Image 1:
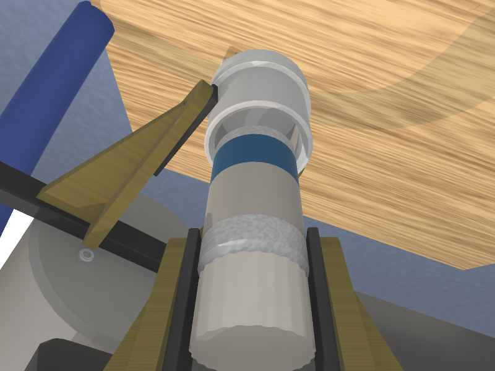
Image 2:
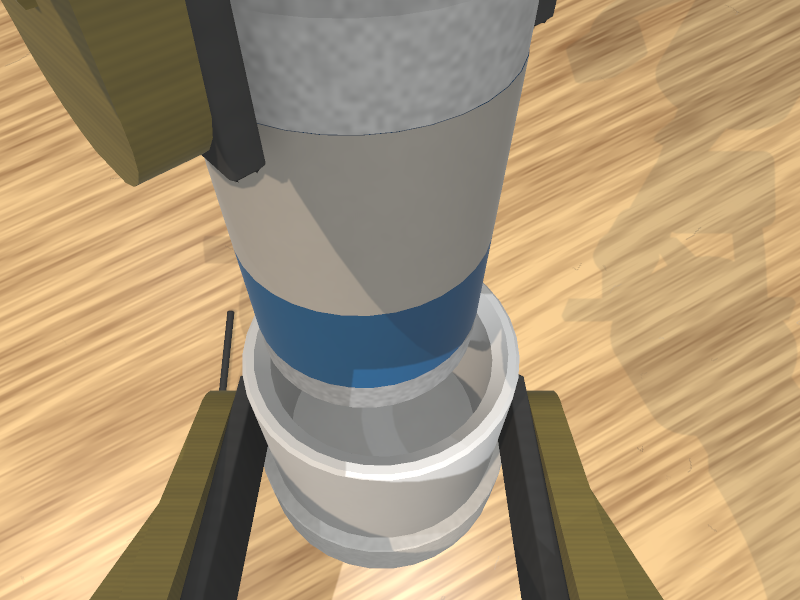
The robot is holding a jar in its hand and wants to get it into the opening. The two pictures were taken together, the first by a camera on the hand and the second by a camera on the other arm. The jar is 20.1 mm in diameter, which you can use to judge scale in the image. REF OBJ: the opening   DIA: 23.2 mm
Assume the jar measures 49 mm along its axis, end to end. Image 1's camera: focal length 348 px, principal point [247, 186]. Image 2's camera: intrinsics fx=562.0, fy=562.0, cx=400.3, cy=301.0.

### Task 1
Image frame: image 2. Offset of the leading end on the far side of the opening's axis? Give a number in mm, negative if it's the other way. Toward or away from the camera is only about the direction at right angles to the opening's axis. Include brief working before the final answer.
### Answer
Image 2: leading end at [369, 325], opening at [381, 343]
Image 1: leading end at [254, 154], opening at [258, 149]
Let g be the gap along the axis, d the offset away from image 2's camera, and s the offset to the right in image 2
s ≈ -1.2 mm
In image 2 it looks 1.8 mm out along the axis: 0.55 g + 0.84 d + 0.02 s = 1.8
In image 1 it looks 1.2 mm out along the axis: 0.61 g - 0.63 d + 0.49 s = 1.2
Solving: g = 3.1 mm, d = 0.2 mm
Answer: +0.2
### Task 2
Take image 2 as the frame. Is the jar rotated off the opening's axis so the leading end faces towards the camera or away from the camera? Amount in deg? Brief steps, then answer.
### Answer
If it were straight, the jar would be seen about 35° from end-on
It's seen about 35° from end-on
Its rear end leans 35 - 35 = 0°
Answer: 0°
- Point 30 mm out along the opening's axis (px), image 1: [257, 241]
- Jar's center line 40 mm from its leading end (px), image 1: [252, 299]
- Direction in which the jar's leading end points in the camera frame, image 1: [0.02, -0.68, 0.73]
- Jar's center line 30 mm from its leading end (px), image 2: [352, 18]
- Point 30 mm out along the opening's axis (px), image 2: [375, 71]
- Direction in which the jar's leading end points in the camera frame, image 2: [-0.01, 0.61, 0.79]
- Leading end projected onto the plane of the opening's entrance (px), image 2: [369, 342]
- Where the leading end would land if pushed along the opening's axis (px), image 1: [255, 147]
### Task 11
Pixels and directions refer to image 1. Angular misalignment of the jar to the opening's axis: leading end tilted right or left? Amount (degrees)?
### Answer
0°
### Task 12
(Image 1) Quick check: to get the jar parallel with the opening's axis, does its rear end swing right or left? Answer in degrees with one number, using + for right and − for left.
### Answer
0
